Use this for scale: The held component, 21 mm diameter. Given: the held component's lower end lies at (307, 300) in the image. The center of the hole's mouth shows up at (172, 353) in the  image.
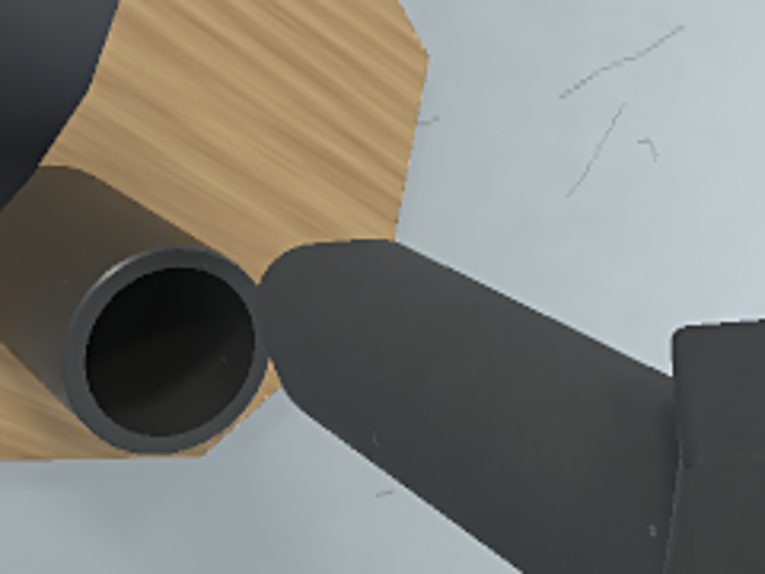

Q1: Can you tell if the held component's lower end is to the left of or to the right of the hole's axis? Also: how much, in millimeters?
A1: Right, 11.1 mm

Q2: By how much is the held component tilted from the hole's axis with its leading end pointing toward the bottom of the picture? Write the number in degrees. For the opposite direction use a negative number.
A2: 0.0

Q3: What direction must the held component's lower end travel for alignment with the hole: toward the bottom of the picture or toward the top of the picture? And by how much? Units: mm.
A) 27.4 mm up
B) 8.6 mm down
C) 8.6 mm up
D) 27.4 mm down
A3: B

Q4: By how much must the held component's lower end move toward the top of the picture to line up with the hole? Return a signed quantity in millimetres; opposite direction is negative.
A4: -8.6

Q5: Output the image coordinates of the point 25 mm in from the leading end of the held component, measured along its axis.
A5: (423, 370)

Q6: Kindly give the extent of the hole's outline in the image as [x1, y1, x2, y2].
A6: [85, 267, 254, 436]

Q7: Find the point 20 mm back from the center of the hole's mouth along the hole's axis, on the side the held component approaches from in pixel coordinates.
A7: (245, 410)

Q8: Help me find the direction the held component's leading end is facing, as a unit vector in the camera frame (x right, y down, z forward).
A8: [-0.59, -0.33, 0.74]

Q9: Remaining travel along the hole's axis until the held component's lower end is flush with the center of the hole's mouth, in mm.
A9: 14.3 mm

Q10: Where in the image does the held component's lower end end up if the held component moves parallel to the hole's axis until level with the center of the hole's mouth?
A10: (252, 267)
